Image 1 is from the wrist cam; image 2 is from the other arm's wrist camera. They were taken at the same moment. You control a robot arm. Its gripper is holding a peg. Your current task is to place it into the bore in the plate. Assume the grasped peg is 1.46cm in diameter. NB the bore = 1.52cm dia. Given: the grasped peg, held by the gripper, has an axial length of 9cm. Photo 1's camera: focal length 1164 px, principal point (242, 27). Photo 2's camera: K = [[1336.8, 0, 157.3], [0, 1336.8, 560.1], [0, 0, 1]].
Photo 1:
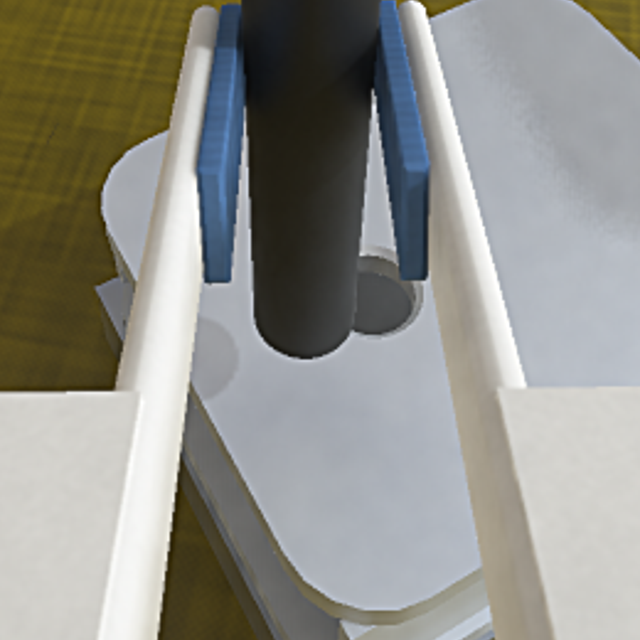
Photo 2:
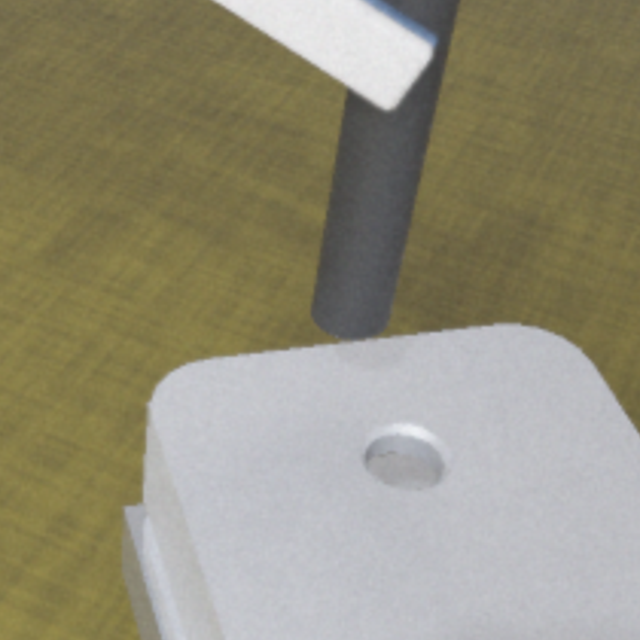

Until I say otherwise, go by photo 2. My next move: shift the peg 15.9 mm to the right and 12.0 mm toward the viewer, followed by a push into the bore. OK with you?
Yes. It's already straight, so go ahead.
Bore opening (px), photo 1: (370, 290)
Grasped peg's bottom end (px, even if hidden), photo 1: (304, 316)
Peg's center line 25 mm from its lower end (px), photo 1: (306, 218)
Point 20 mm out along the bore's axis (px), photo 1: (377, 221)
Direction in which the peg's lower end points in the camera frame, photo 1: [0.03, 0.69, 0.72]
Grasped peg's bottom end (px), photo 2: (349, 319)
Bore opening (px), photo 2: (405, 456)
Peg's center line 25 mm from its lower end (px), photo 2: (371, 203)
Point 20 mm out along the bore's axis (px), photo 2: (426, 376)
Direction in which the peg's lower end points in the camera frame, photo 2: [-0.04, 0.65, 0.76]
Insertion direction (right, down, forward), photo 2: [-0.05, 0.65, 0.76]
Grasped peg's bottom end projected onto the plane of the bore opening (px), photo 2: (333, 398)
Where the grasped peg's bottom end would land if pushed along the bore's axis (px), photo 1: (302, 380)
